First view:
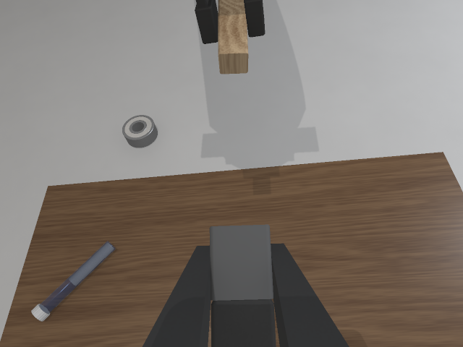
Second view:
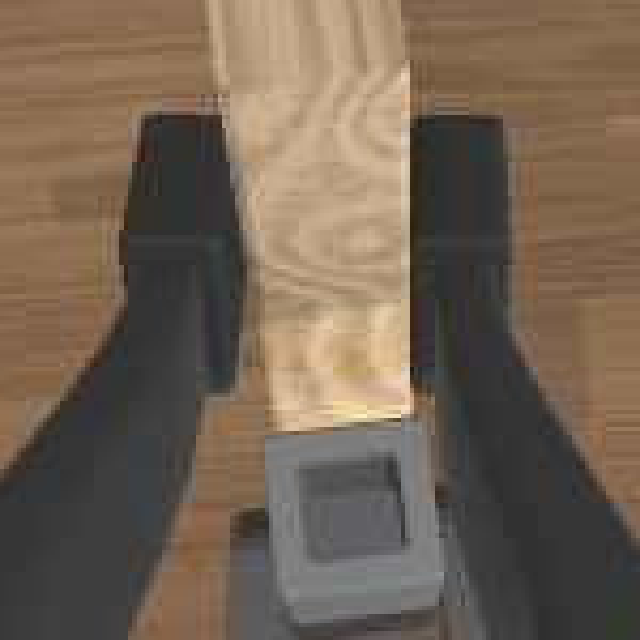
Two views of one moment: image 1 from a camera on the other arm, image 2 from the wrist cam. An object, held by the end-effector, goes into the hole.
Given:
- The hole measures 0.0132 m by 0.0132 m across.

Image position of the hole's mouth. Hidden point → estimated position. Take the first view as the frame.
[239, 226]
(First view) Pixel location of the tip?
[233, 64]
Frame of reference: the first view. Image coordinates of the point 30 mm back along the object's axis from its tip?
[232, 12]
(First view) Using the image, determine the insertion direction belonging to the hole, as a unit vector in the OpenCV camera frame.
[0.03, 0.98, -0.21]
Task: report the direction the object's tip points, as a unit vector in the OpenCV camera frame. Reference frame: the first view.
[0.02, 0.92, -0.38]
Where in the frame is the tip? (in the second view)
[337, 362]
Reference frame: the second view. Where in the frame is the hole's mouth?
[351, 507]
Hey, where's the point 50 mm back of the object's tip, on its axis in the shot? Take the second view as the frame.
[305, 30]
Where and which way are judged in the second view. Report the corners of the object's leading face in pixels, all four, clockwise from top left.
[262, 311], [395, 294], [414, 415], [276, 433]
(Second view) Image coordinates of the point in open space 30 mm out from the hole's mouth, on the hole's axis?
[347, 455]
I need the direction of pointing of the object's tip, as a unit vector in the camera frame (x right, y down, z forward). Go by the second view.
[-0.02, 0.47, 0.88]
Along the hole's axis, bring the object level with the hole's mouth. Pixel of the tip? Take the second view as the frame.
[350, 506]
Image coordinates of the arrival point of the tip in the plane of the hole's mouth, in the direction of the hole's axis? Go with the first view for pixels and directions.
[239, 226]
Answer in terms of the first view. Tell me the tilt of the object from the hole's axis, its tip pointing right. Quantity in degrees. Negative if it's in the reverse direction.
0
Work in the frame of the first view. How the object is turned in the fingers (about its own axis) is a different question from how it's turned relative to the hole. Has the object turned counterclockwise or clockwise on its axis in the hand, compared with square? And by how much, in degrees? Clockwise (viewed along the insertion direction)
Counterclockwise, 8°
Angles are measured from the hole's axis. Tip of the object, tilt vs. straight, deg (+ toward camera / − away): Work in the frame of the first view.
11°
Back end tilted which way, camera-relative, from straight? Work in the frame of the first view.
Away from the camera.
